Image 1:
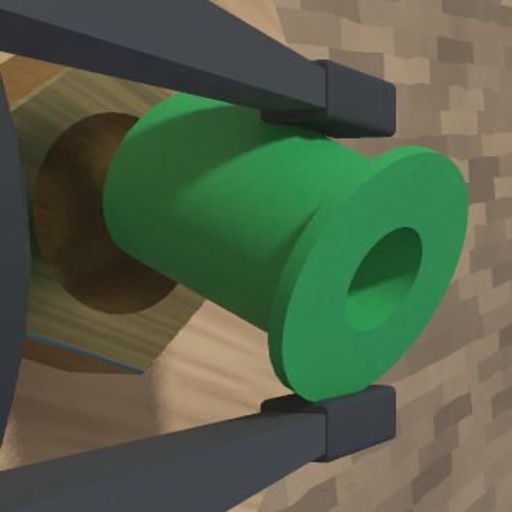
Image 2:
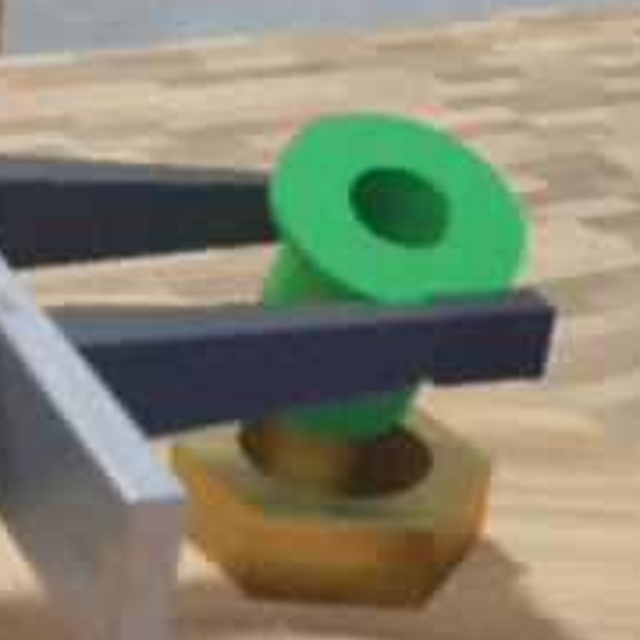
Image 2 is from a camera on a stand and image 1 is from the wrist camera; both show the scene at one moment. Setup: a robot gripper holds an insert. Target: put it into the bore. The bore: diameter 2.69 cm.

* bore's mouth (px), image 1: (124, 213)
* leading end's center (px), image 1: (190, 175)
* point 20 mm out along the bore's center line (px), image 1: (253, 211)
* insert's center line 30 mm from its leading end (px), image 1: (373, 272)
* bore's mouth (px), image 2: (335, 448)
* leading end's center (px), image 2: (329, 363)
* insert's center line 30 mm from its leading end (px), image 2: (397, 216)
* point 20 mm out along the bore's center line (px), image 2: (355, 314)
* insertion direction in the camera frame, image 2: [-0.13, 0.93, 0.34]
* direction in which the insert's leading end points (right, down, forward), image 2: [-0.29, 0.70, 0.66]
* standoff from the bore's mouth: 10.4 mm
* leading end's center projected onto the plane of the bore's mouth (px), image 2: (319, 431)
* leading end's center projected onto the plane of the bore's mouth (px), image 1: (124, 177)
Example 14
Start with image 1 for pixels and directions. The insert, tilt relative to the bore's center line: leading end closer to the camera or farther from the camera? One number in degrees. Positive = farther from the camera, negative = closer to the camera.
4
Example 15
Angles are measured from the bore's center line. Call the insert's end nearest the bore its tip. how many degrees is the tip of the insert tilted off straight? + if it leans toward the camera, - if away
-4°
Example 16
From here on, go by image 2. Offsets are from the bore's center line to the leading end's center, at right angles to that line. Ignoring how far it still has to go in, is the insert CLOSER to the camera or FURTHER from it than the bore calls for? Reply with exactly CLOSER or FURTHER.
FURTHER
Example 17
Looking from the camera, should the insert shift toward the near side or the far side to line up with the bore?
Near side
